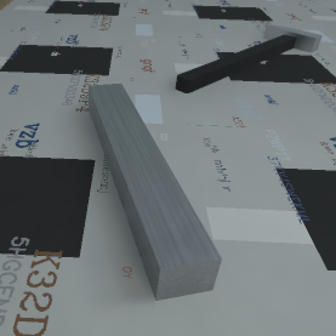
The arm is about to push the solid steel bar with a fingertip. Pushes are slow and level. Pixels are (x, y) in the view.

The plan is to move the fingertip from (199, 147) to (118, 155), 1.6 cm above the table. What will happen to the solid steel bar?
It slides, and turns counterclockwise by about 20° (seen from above).
